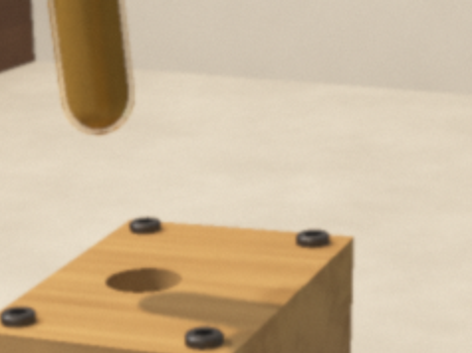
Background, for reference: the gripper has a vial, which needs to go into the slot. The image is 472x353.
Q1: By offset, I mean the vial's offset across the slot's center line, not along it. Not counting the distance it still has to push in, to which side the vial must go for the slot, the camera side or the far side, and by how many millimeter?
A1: To the far side, 7.0 mm.
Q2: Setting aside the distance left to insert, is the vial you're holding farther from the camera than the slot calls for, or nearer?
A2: Nearer
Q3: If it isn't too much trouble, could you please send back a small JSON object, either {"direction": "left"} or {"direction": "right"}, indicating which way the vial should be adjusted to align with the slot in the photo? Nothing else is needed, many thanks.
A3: {"direction": "right"}
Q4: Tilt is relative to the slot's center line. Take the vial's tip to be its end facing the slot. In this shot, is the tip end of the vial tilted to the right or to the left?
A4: It's tilted to the right.
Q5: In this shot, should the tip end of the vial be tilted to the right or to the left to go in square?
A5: It should be tilted to the left.
